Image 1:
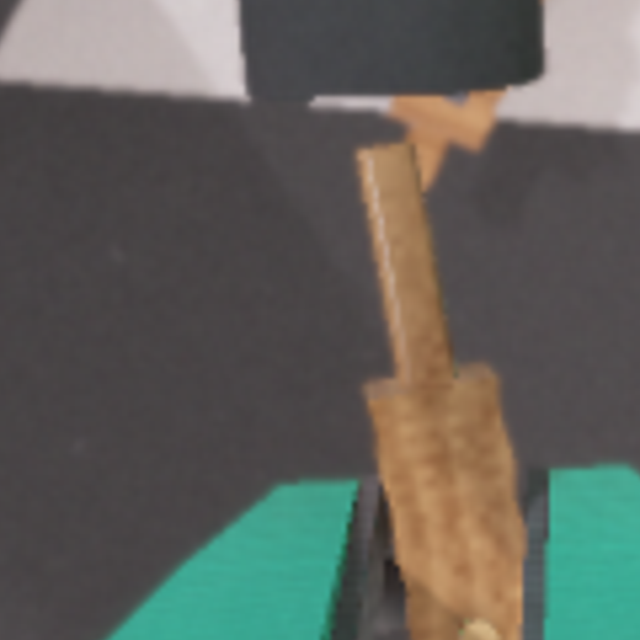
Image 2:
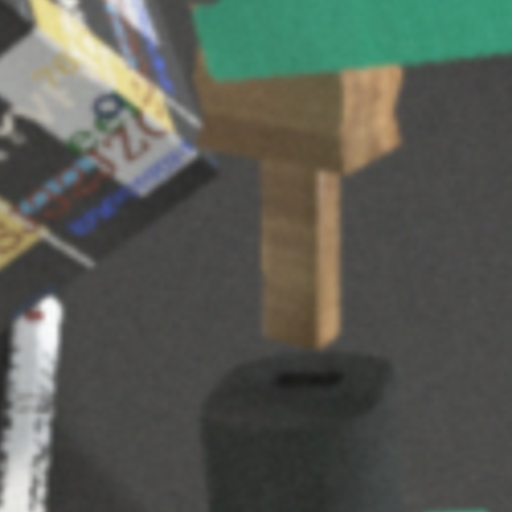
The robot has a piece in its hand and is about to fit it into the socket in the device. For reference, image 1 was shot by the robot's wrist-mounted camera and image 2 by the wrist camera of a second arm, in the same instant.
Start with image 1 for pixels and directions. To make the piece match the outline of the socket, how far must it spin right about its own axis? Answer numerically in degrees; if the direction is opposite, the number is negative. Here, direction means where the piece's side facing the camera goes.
-19.1

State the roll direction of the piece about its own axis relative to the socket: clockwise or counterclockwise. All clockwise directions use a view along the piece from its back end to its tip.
Clockwise

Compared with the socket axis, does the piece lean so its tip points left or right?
Left

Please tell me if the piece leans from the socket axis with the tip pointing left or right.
Left

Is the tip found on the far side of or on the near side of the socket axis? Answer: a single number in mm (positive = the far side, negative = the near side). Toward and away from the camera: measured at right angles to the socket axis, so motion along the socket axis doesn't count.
-0.2

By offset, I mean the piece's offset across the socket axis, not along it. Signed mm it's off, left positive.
-0.7 mm

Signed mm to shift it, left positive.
0.7 mm

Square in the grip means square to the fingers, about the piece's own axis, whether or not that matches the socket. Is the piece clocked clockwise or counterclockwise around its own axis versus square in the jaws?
Clockwise

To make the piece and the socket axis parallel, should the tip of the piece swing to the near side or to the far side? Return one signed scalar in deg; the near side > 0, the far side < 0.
+7.5

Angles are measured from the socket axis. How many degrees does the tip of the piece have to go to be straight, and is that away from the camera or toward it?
7.5°, toward the camera
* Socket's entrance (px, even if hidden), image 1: [368, 87]
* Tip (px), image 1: [385, 146]
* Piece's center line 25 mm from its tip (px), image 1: [464, 576]
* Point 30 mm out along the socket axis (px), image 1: [408, 595]
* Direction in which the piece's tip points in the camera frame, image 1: [-0.17, -0.98, -0.13]
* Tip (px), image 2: [301, 336]
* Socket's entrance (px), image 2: [307, 379]
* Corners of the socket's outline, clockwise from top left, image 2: [279, 371], [346, 371], [336, 387], [268, 387]
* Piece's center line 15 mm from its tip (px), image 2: [298, 121]
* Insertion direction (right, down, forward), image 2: [0.05, 0.94, 0.34]
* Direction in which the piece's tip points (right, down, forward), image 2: [-0.02, 0.88, 0.48]
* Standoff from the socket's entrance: 3.3 mm
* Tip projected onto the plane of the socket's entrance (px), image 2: [304, 382]
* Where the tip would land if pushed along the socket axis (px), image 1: [381, 86]
